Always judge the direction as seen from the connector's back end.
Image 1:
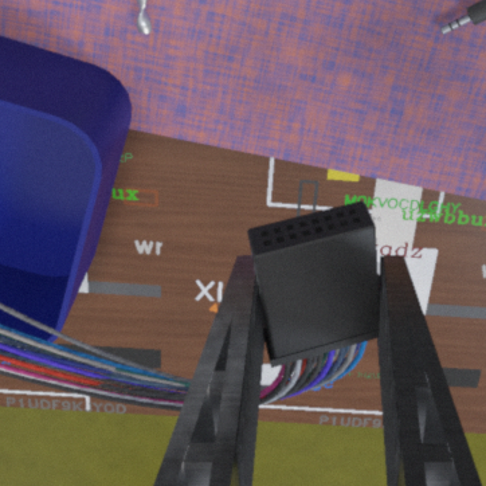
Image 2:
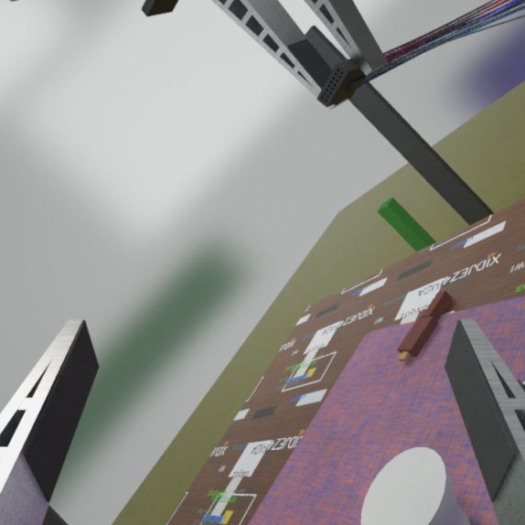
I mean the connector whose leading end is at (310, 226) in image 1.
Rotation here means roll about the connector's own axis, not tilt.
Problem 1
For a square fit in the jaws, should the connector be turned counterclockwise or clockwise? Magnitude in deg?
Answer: counterclockwise, 15 deg
